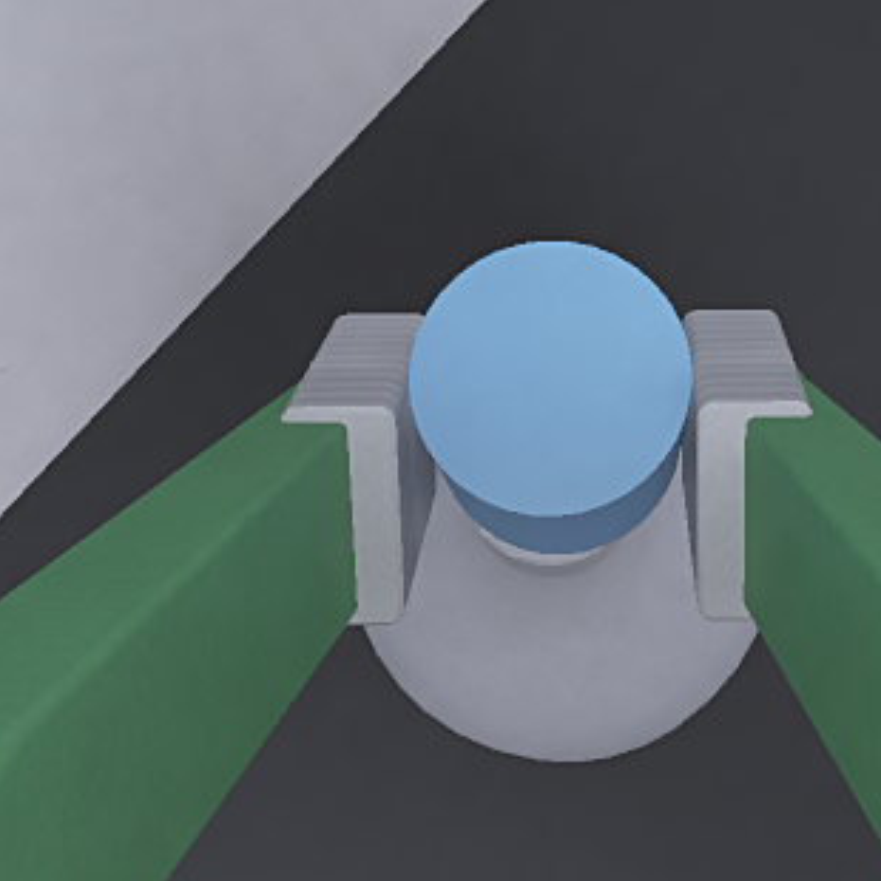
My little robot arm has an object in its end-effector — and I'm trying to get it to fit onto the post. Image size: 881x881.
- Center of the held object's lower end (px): (559, 432)
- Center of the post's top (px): (549, 477)
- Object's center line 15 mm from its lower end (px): (554, 401)
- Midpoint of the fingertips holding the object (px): (558, 405)
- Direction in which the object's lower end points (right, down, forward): [0.01, 0.33, 0.95]
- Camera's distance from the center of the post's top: 21.0 cm
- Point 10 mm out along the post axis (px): (546, 462)
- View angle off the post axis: 11°
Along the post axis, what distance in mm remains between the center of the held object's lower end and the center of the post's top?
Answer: Hard to tell from nearly end-on: roughly 21 to 43 mm. A look from the side would help.
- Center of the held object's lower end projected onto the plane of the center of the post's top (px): (568, 483)
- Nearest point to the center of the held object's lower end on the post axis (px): (538, 425)
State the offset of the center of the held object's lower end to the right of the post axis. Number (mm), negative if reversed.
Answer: 2.4
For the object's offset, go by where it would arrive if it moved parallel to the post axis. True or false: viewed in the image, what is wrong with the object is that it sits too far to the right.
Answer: True
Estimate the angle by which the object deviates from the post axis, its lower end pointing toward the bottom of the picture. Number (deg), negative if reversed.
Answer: 0
